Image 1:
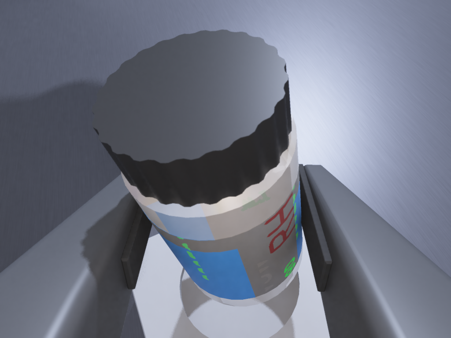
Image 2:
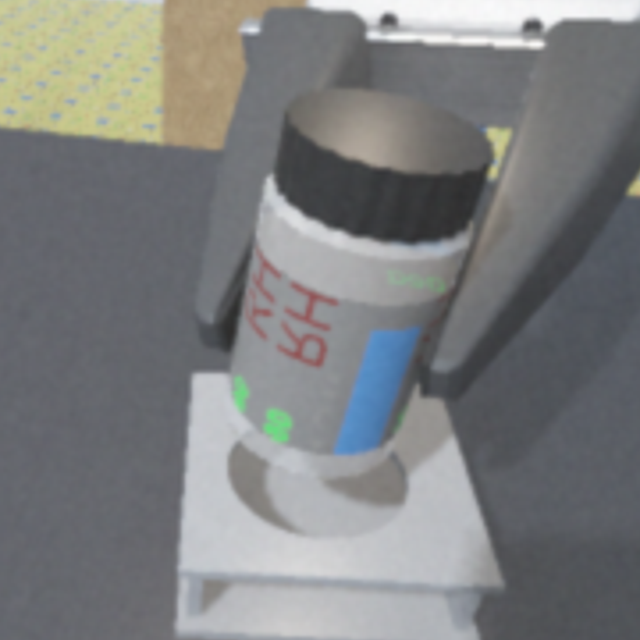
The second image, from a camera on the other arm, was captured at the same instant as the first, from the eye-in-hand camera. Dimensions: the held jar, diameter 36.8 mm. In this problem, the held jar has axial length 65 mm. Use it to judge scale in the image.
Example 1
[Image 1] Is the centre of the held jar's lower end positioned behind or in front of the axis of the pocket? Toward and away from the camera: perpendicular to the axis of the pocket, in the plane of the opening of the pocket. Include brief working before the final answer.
Image 1: lower end at (243, 248), pocket at (238, 280)
Image 2: lower end at (308, 422), pocket at (317, 471)
Let g be the gap along the axis, d the offset away from image 1's camera, and s the offset to the right in image 1
s ≈ 3.3 mm
In image 1 it looks 8.9 mm out along the axis: 0.36 g + 0.93 d - 0.03 s = 8.9
In image 2 it looks 10.1 mm out along the axis: 0.74 g - 0.66 d + 0.07 s = 10.1
Solving: g = 16.3 mm, d = 3.4 mm
So: Behind

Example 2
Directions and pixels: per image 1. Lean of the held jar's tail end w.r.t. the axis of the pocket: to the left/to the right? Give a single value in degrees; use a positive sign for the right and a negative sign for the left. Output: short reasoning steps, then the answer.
Lower end at (243, 248)
50 mm back along its center line: (207, 143)
If it were straight, that would be at (229, 141)
The difference has a component of 21.8 px to the left
At about 4.82 px/mm, that's 21.8 / 4.82 = 4.5 mm
Its tail end leans asin(4.5 / 50) = 5° that way, so its lower end points to the right
So: -5
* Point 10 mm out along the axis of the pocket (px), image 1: (236, 268)
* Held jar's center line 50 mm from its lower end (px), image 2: (366, 211)
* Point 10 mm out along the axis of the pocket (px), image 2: (323, 438)
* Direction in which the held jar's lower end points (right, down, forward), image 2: [-0.13, 0.77, 0.63]
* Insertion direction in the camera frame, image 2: [-0.05, 0.80, 0.60]
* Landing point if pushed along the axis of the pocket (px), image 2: (299, 477)
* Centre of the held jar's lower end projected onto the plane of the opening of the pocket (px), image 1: (246, 269)

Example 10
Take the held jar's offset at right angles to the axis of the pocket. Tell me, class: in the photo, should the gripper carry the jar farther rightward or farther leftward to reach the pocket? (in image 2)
It should carry it farther rightward.

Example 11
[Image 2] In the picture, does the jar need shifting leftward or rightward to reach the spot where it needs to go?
It needs shifting rightward.

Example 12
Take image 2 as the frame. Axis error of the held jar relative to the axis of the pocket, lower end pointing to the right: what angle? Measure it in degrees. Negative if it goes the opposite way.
-5

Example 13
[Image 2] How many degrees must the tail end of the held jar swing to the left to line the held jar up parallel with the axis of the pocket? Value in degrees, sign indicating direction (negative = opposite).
+5
